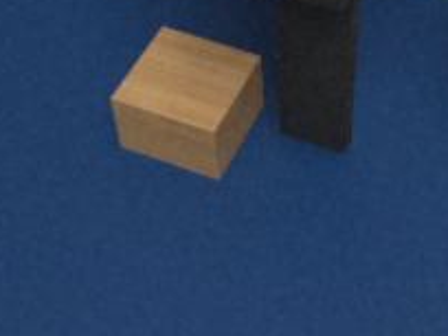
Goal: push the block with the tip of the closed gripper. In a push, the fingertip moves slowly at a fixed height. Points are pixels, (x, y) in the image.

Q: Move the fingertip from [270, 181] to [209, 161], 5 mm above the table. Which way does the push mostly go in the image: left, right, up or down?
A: left

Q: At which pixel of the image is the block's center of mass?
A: [190, 101]

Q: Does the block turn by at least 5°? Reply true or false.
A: true
